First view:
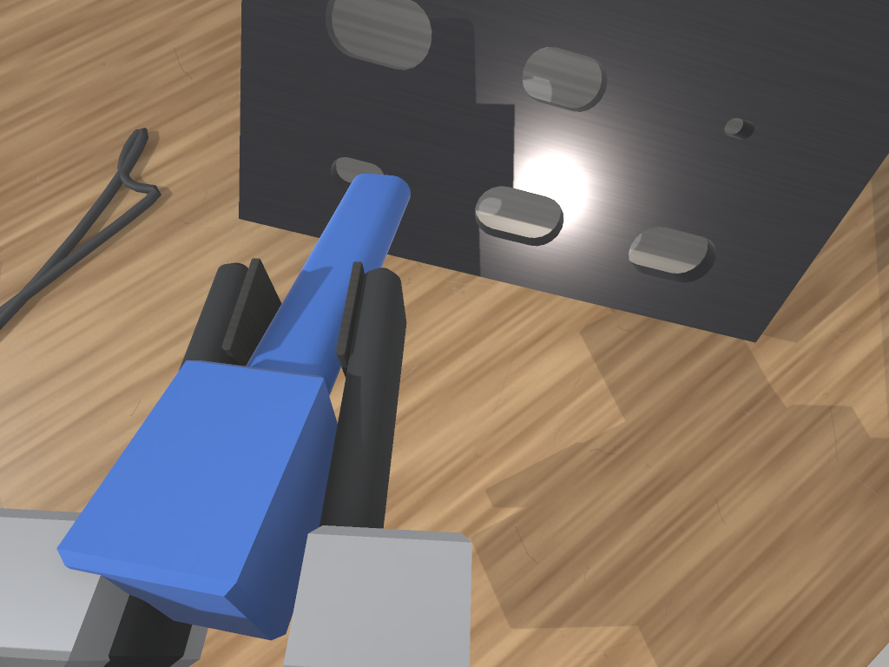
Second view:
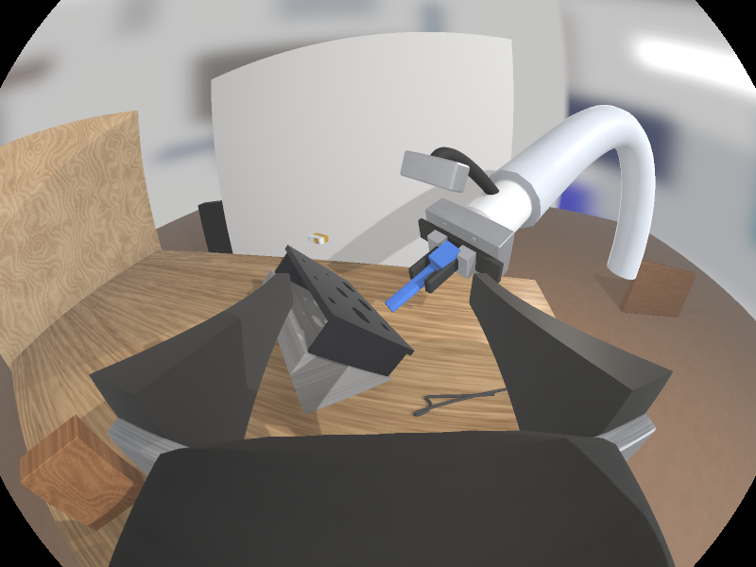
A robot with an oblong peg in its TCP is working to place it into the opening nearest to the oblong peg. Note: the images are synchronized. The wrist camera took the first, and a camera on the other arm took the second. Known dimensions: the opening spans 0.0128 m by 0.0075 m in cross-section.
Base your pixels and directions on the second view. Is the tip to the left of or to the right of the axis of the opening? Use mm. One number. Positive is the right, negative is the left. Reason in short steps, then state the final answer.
Tip at [388, 307], opening at [385, 327]
Gap along the axis ≈ 15.0 mm
Pushed straight in, it lands at [378, 321]
Its miss has a component of 9.0 px to the left
Scale that way ≈ 1.14 px/mm
Offset = 9.0 / 1.14 = 7.9 mm
Answer: -7.9
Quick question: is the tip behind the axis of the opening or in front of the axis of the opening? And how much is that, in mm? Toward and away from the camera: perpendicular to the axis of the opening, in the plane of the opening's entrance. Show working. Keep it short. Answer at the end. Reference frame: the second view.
The second view: tip at [388, 307], opening at [385, 327]
The first view: tip at [381, 189], opening at [357, 176]
Let g be the gap along the axis, d the offset away from the second view's camera, and s the offset to the right in the second view
s ≈ -7.8 mm
In the second view it looks 15.2 mm out along the axis: 0.98 g + 0.19 d = 15.2
In the first view it looks 5.3 mm across the axis (right is positive): 0.94 d - 0.35 s = 5.3
Solving: g = 15.0 mm, d = 2.7 mm
Answer: 2.7 mm behind
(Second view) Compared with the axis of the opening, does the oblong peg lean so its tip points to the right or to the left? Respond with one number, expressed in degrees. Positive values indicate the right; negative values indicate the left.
-13
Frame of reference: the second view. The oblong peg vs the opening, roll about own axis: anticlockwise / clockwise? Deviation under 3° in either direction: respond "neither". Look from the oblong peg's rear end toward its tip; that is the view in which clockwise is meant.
anticlockwise
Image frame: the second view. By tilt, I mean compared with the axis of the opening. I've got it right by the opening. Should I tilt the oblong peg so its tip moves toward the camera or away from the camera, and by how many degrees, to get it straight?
Tip away from the camera, 8°
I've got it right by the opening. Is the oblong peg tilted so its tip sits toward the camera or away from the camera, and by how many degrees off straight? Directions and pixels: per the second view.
Tip toward the camera, 8°
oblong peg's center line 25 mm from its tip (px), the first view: [345, 263]
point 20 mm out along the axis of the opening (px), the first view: [338, 203]
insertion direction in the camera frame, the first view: [0.05, -0.54, 0.84]
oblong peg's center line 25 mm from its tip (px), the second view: [410, 289]
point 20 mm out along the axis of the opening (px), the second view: [399, 308]
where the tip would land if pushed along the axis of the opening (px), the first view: [391, 169]
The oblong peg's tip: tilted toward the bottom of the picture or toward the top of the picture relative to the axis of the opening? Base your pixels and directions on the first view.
up
